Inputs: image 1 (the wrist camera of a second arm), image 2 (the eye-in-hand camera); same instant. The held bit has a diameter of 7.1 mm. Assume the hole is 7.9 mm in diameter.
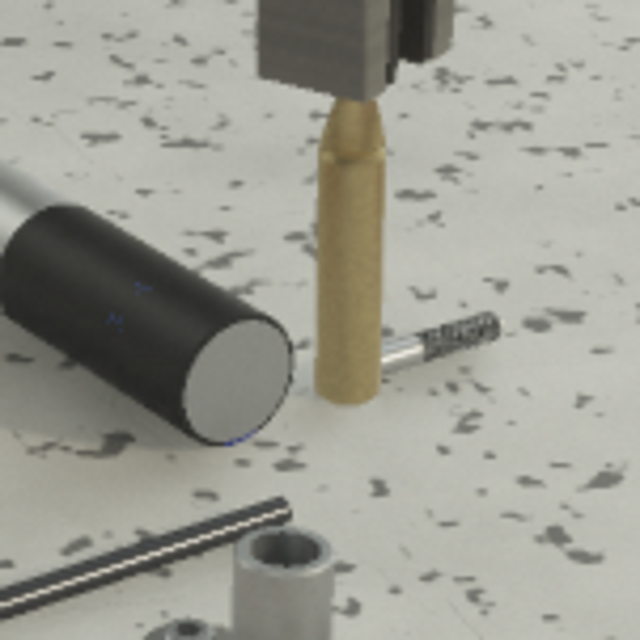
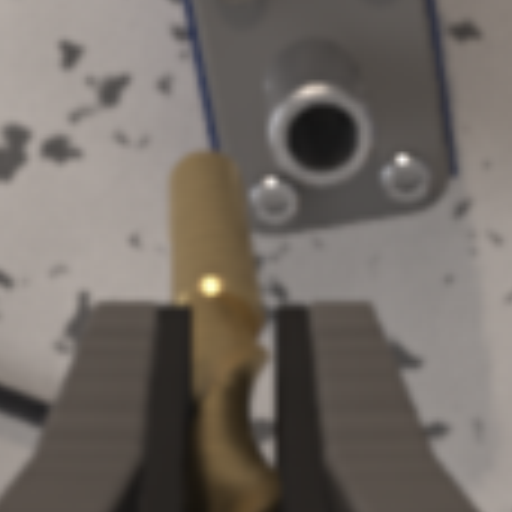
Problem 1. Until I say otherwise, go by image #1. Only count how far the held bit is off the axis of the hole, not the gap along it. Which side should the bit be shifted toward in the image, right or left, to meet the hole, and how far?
Left, 6.0 mm
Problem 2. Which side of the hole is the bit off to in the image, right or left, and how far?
Right, 6.0 mm
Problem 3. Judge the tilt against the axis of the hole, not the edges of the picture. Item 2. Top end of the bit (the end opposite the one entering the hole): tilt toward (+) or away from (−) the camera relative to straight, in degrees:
3°
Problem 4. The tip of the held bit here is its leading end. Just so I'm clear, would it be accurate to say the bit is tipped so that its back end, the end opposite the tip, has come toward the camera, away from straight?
Yes
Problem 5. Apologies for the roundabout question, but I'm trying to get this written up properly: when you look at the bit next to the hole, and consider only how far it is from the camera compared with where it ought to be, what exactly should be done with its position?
Move it closer to the camera
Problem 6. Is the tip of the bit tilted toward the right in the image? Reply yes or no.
yes
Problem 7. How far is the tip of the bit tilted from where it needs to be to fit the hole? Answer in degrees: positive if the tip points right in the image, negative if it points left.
+2°
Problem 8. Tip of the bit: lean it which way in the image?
Left
